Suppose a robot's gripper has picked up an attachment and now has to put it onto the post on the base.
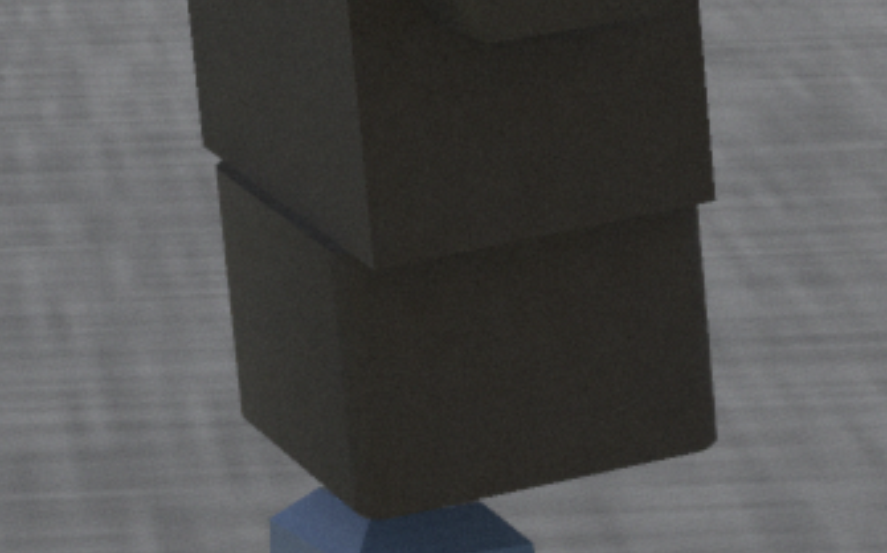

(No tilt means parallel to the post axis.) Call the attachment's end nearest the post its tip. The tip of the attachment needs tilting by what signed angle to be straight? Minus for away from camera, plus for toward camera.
+4°
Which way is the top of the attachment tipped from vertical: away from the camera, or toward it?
toward
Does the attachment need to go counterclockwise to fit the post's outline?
Yes
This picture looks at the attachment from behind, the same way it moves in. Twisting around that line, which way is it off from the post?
Clockwise.
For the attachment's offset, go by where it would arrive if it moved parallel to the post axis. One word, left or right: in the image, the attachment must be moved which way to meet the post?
left
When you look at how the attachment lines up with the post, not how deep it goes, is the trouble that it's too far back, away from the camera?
Yes
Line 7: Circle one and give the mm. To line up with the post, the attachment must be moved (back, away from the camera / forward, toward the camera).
Forward, toward the camera, 1.9 mm
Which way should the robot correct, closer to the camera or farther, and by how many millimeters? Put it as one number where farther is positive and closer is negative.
-1.9 mm
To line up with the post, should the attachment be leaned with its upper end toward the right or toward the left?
Its upper end should be leaned toward the right.
